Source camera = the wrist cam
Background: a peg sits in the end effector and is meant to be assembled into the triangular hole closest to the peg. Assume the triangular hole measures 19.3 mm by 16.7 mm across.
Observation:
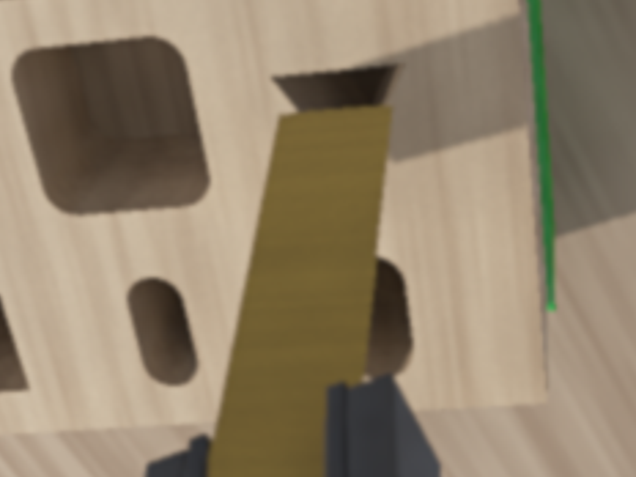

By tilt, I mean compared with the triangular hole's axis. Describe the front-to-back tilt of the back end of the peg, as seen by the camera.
Leaning away from the camera

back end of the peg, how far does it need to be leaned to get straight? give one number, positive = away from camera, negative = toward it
-8.3°

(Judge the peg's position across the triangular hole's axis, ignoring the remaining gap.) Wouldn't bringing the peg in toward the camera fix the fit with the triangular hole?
Yes

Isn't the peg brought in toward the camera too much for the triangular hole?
No

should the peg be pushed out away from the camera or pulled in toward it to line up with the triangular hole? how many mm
pulled in toward the camera, 1.8 mm

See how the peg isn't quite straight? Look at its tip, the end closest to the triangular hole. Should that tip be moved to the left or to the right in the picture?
Right

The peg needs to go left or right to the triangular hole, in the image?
Left
